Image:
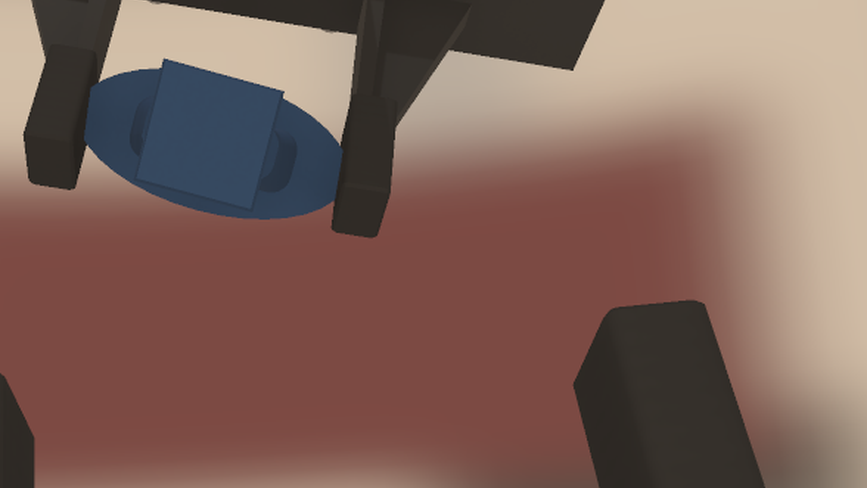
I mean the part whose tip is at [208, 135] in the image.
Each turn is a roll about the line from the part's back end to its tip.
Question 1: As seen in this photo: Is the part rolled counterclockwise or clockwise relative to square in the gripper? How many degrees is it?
5.9° clockwise
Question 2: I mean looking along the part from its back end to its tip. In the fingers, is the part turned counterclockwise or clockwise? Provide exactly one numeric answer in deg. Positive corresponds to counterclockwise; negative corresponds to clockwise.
5.9
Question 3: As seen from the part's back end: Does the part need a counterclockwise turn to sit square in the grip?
No
